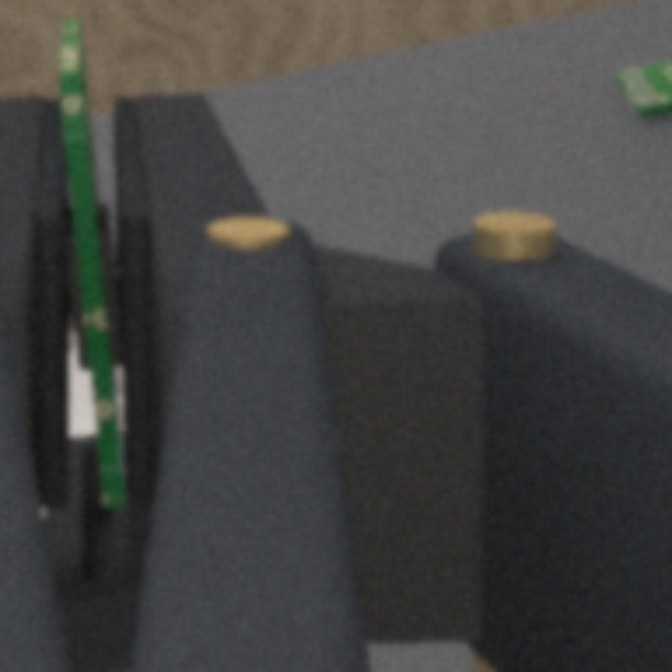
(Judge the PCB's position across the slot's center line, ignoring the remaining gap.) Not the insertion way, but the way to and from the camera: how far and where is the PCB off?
3.3 mm too close to the camera
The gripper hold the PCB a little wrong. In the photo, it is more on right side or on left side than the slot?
Right side
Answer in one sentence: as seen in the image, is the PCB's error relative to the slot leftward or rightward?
Its error is rightward.
